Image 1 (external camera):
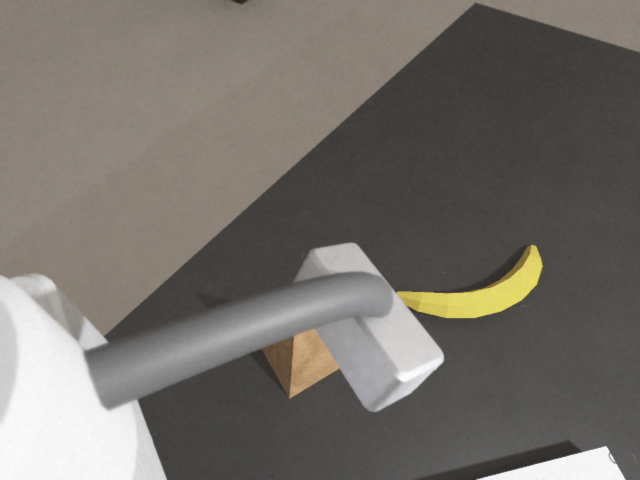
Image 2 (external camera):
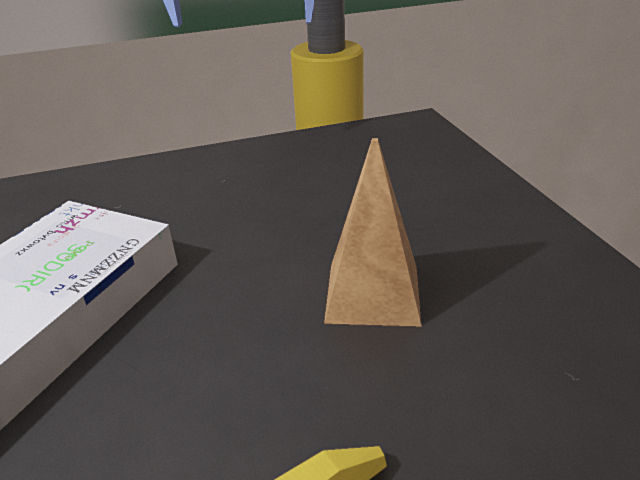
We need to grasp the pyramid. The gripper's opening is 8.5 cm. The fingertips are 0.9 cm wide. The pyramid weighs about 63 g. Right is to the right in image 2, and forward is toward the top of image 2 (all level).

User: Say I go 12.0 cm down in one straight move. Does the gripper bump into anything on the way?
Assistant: No
